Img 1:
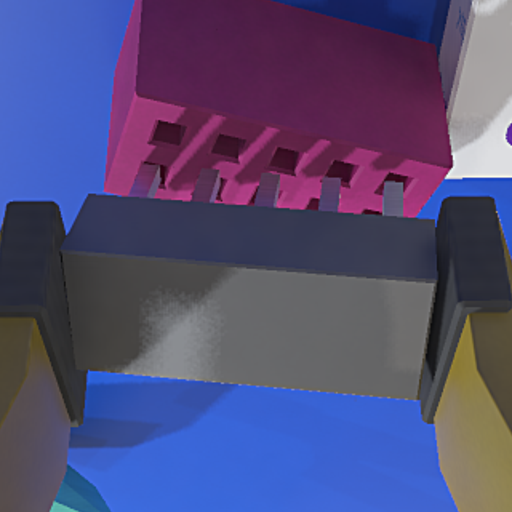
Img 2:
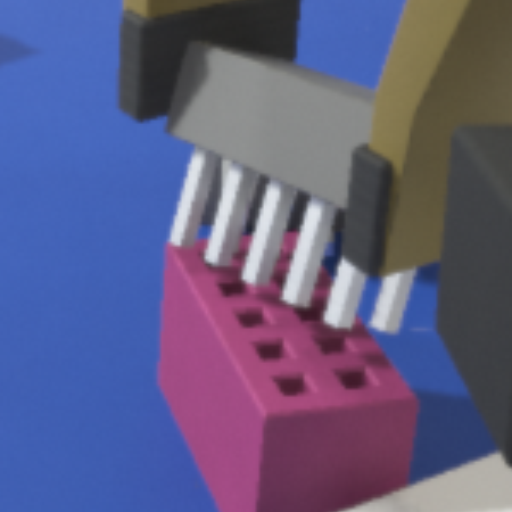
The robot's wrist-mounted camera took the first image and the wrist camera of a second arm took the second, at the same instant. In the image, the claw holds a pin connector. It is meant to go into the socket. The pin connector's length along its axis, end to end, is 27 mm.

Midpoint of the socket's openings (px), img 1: [276, 181]
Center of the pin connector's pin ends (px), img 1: [269, 207]
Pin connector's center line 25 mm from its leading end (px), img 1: [246, 317]
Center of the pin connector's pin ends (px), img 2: [277, 284]
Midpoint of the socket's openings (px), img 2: [283, 314]
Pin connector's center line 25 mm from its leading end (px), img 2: [330, 99]
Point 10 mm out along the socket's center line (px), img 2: [289, 247]
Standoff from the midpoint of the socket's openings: 4.2 mm
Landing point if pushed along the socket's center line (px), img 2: [275, 312]
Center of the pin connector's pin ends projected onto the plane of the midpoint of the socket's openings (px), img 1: [269, 184]
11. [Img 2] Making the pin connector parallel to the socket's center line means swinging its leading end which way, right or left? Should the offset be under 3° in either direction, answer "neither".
Right
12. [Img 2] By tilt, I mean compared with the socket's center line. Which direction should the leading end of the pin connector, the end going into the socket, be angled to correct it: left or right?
right
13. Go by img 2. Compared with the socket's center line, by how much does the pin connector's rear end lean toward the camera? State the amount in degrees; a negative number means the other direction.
-19.1
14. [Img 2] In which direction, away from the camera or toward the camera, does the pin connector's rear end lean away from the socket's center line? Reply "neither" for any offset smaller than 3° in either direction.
Away
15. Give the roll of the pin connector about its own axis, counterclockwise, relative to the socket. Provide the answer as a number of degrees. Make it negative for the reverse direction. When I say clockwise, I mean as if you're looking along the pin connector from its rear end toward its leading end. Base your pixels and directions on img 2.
18.8
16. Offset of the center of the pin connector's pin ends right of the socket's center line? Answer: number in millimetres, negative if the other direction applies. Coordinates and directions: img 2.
-1.1
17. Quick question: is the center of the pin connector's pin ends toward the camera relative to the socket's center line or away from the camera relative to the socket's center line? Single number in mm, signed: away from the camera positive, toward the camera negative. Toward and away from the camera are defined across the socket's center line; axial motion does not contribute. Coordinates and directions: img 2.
0.3
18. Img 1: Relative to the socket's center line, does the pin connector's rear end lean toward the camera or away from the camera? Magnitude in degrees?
Toward, 20.6°
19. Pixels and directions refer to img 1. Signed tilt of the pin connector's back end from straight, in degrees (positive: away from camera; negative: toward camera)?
-20.6°
